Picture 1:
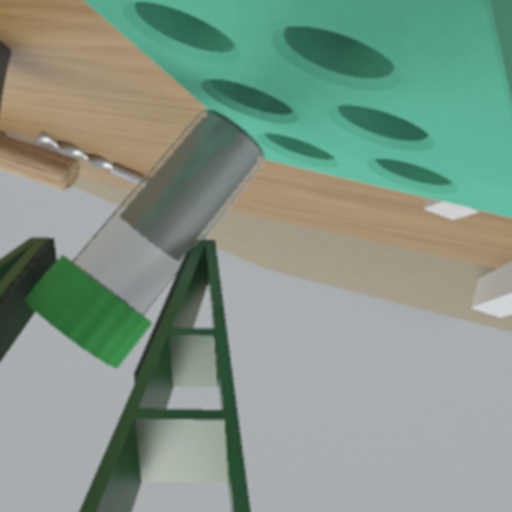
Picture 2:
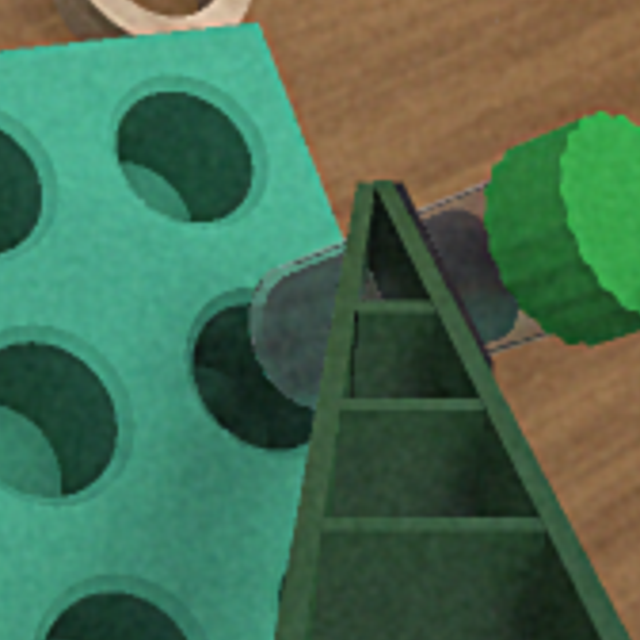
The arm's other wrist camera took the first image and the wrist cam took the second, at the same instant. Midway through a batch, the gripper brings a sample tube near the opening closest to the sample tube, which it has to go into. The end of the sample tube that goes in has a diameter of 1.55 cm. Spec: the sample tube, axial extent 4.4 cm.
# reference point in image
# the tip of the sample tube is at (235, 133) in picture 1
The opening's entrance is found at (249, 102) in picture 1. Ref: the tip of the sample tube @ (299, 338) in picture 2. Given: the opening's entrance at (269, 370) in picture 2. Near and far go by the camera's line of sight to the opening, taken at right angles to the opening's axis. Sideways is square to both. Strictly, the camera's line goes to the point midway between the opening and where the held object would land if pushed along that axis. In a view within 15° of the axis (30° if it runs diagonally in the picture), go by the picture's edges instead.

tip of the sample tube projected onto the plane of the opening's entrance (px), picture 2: (275, 360)
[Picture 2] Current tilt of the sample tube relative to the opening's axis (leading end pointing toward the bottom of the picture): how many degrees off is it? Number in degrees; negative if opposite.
-15
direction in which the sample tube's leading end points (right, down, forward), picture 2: [-0.55, 0.35, 0.75]
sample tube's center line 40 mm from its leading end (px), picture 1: (88, 313)
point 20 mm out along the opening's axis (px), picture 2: (352, 296)
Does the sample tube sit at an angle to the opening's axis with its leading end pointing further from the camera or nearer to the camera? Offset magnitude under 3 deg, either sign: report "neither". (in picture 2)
nearer
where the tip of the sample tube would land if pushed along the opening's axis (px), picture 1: (246, 103)
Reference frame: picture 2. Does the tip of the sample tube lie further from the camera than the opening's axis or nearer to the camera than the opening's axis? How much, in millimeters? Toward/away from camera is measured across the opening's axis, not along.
further, 1.4 mm
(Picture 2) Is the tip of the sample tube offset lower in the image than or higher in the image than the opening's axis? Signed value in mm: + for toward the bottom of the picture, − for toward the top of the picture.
-0.4
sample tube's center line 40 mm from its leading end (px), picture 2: (600, 228)
